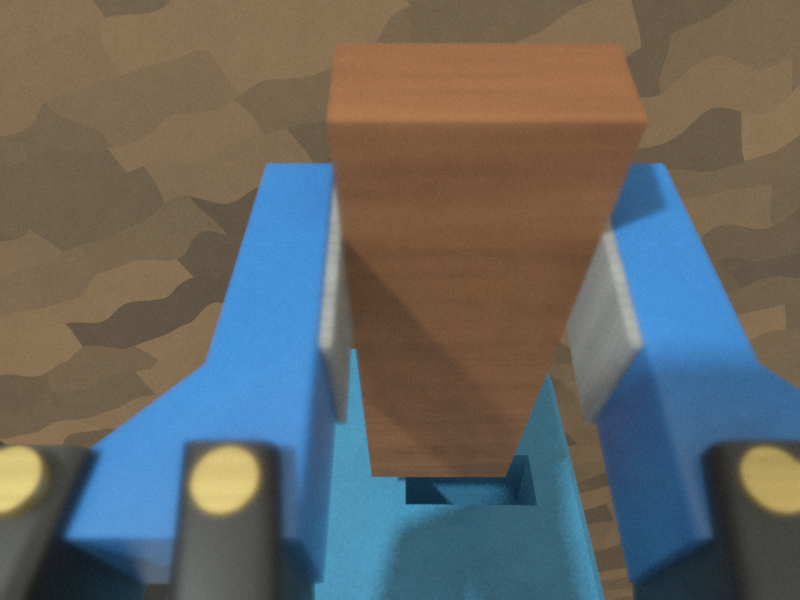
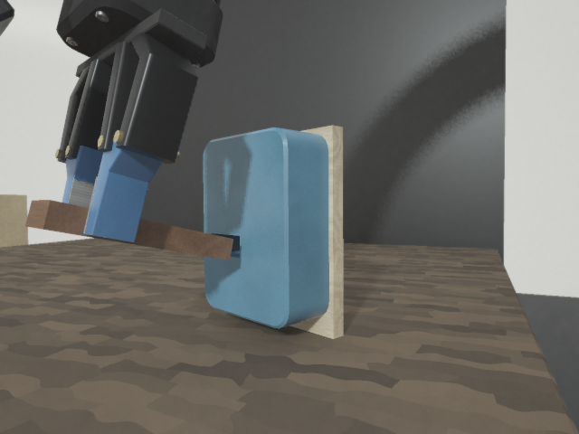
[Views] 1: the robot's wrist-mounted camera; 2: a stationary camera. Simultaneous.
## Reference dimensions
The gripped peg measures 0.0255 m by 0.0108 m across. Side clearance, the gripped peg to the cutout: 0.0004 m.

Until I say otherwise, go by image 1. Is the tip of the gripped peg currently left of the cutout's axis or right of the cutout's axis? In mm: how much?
left, 7 mm
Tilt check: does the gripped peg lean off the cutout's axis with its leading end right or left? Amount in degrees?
left, 1 degree
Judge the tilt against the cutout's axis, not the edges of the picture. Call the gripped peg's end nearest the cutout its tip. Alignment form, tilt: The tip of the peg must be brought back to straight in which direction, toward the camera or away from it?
The tip must be brought back 14° toward the camera.
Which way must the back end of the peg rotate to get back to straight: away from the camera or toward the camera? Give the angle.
Away from the camera, 14°
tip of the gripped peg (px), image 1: [437, 449]
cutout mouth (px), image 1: [469, 478]
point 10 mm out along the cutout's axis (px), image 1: [473, 450]
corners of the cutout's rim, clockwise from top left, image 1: [405, 454], [528, 455], [537, 505], [405, 504]
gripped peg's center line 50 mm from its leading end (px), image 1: [454, 307]
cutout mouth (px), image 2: [225, 245]
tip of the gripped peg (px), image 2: [216, 247]
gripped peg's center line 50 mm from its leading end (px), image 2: [124, 230]
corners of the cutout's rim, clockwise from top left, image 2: [211, 233], [239, 235], [239, 257], [211, 253]
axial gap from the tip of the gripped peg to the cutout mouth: 10 mm
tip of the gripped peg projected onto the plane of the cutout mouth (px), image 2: [232, 246]
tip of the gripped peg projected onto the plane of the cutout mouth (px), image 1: [435, 478]
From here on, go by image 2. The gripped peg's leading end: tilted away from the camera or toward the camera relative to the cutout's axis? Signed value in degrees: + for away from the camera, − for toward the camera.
+3
